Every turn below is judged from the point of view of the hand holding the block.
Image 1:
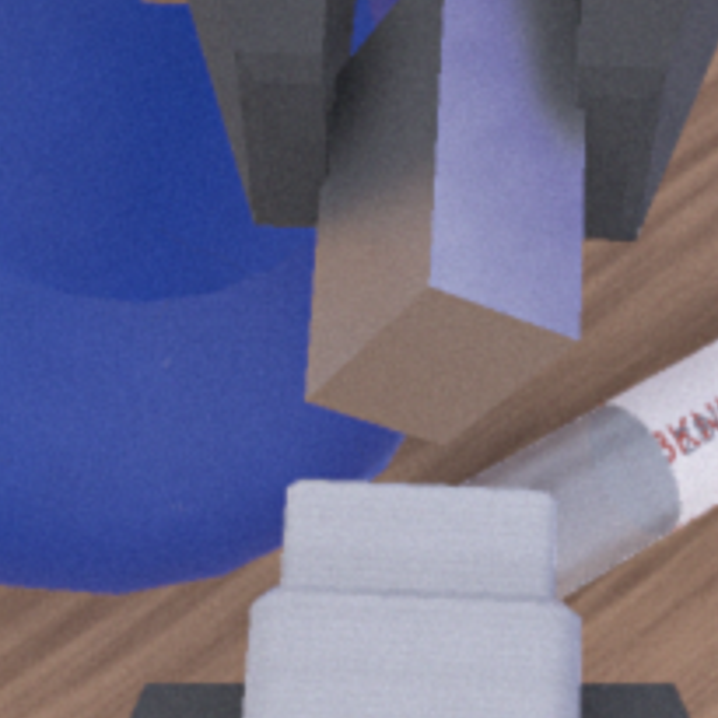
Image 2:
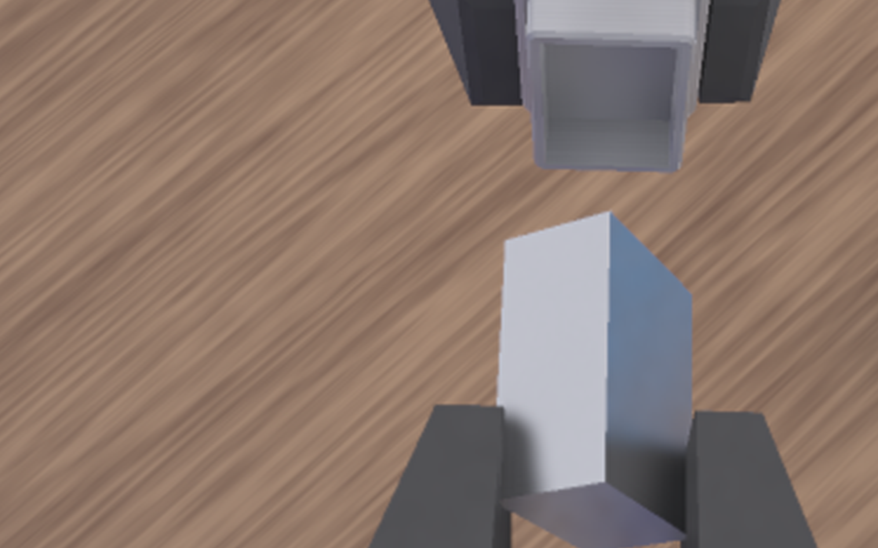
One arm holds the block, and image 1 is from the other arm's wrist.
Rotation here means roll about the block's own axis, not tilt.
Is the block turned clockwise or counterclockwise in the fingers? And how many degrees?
counterclockwise, 29.7°
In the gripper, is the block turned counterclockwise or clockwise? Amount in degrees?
counterclockwise, 29.7°
